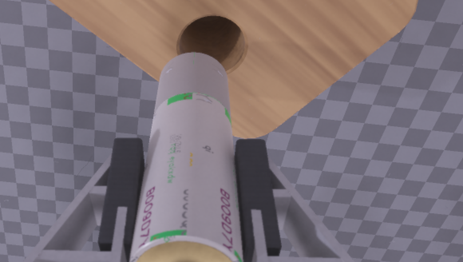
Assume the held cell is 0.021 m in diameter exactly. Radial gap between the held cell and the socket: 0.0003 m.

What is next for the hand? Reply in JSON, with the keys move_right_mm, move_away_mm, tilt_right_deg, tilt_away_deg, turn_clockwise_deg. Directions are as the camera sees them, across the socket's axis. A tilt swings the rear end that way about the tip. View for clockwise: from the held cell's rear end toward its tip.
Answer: {"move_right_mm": 6.4, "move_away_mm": -4.6, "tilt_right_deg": 2, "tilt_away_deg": 1, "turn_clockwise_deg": 0}
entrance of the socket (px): (212, 47)
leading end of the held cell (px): (193, 82)
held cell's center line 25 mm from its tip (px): (191, 130)
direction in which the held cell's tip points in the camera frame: [0.09, -0.54, 0.84]
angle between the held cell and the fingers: 11°
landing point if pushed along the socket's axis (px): (193, 61)
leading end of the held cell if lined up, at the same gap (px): (213, 68)
